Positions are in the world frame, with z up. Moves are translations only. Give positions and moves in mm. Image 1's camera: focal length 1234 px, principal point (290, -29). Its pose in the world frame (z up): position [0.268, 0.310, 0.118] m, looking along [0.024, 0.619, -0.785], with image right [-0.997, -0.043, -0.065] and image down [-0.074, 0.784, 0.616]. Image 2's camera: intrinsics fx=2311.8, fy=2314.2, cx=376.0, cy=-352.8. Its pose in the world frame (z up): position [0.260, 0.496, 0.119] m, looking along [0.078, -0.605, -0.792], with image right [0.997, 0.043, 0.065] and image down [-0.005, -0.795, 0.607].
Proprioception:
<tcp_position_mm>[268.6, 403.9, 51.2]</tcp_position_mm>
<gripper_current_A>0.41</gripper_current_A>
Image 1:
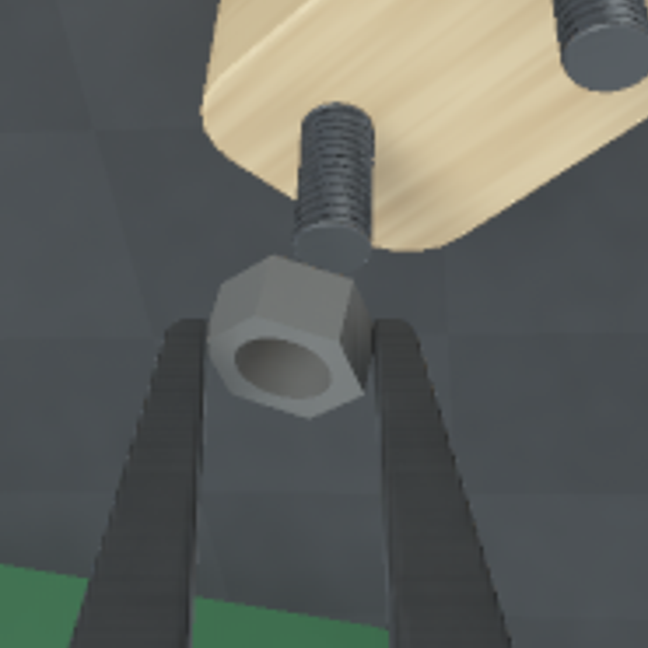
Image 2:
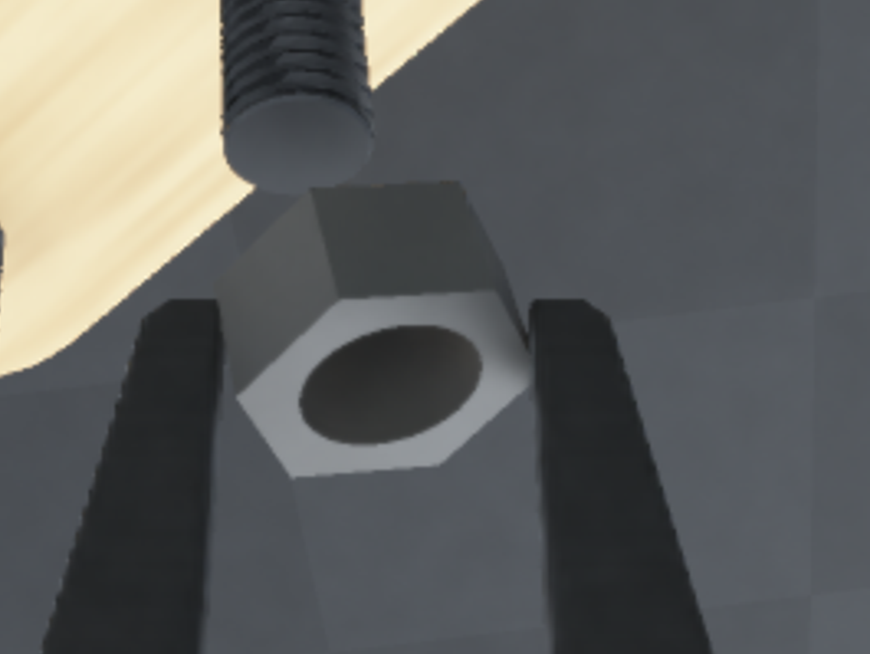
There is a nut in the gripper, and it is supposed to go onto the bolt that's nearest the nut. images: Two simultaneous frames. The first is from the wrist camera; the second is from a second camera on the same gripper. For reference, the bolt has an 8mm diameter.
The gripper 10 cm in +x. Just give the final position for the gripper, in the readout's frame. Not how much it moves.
[368.6, 403.9, 51.2]

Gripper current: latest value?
0.41 A

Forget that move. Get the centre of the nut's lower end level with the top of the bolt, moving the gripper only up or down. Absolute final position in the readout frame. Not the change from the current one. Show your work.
Now at [268.6, 403.9, 51.2]
Move by [0.0, 0.0, -7.2]
x: 268.6 + 0.0 = 268.6
y: 403.9 + 0.0 = 403.9
z: 51.2 - 7.2 = 44.0
Final answer: [268.6, 403.9, 44.0]
